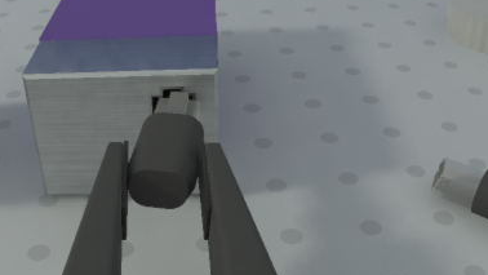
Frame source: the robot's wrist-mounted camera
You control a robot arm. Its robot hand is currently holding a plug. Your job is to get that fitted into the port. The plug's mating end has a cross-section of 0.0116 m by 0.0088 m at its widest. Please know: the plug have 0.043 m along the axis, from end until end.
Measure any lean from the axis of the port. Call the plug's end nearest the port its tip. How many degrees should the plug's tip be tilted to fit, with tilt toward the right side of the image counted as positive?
-4.9°

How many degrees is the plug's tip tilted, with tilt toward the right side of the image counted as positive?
4.9°

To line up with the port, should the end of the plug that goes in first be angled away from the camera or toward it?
toward

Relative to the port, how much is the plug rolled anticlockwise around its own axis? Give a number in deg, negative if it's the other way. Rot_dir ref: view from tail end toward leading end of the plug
-4.5

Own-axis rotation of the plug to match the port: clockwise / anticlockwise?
anticlockwise

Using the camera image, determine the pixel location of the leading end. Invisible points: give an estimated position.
(179, 109)

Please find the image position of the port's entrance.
(172, 106)

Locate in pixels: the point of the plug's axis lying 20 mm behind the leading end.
(170, 141)

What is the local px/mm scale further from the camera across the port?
3.0

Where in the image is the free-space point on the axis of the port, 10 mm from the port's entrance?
(171, 124)

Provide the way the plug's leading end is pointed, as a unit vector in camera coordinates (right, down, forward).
[0.16, -0.39, 0.91]

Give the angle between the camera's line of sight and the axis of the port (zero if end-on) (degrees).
30.6

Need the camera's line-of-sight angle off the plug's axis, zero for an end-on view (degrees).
25.5

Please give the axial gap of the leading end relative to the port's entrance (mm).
1.8

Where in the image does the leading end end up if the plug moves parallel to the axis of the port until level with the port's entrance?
(179, 106)

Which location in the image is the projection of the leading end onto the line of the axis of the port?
(172, 109)
